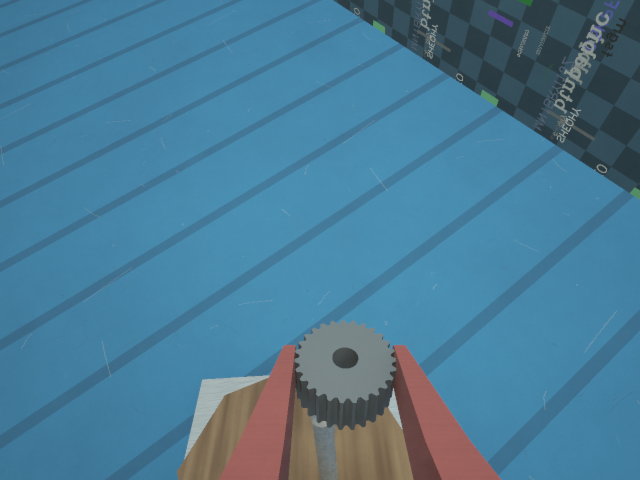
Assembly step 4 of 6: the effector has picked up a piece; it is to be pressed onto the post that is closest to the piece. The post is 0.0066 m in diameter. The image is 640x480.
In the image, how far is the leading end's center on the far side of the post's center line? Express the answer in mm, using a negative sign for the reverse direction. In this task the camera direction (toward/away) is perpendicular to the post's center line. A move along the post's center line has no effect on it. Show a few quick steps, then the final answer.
Leading end at (343, 385), post at (321, 415)
Gap along the axis ≈ 18.7 mm
Pushed straight on, it lands at (346, 423)
Its miss has a component of 10.0 px to the near side
Scale that way ≈ 2.99 px/mm
Offset = 10.0 / 2.99 = 3.3 mm
Answer: -3.3
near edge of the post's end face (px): (322, 421)
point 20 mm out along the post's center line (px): (317, 374)
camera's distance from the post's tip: 14.7 cm
